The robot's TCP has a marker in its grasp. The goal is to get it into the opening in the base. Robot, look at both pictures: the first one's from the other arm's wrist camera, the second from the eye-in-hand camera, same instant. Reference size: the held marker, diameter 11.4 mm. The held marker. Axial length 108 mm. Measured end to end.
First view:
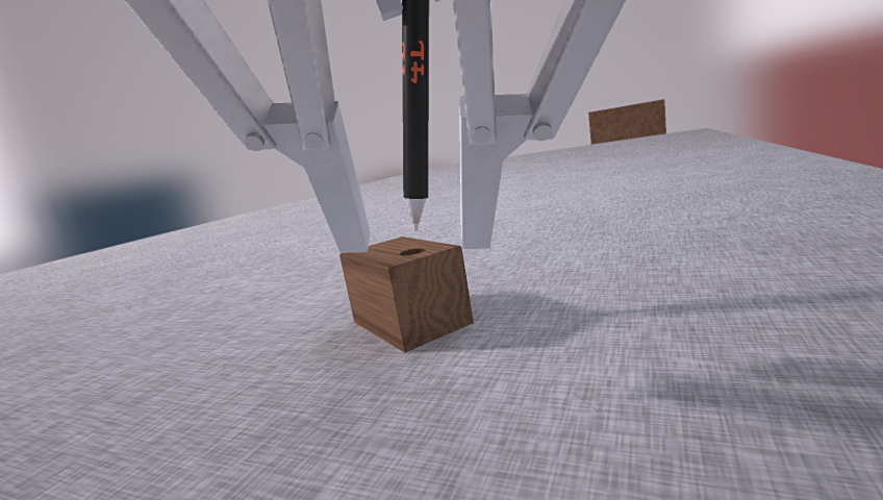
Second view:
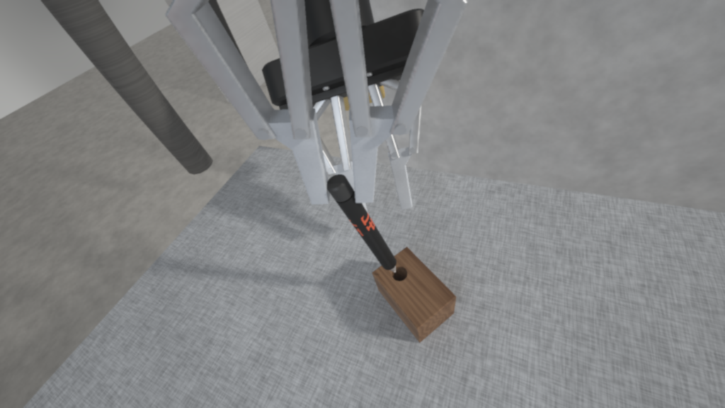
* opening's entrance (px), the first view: (412, 251)
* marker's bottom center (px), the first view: (415, 231)
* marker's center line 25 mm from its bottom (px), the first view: (415, 176)
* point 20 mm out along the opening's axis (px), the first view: (405, 208)
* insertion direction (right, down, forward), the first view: [0.16, 0.96, 0.22]
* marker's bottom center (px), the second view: (395, 271)
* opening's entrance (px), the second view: (399, 273)
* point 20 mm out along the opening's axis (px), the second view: (396, 261)
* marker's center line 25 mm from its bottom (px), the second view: (385, 257)
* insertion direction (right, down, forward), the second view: [0.20, 0.63, 0.75]
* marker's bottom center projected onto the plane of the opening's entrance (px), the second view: (396, 276)
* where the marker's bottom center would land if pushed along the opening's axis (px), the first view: (419, 249)
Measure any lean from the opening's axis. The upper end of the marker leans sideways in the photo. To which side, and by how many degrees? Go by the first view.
Right, 10°
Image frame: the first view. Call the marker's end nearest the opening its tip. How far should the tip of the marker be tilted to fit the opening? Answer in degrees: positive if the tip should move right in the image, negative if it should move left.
+10°
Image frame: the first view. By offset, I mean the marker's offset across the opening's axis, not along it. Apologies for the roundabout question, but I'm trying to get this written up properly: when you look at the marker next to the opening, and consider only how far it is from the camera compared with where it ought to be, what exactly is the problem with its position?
It's too far from the camera
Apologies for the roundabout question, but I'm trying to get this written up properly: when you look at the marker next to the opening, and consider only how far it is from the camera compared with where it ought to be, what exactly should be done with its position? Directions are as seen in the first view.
Move it closer to the camera
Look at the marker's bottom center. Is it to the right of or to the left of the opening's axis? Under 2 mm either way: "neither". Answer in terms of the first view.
right
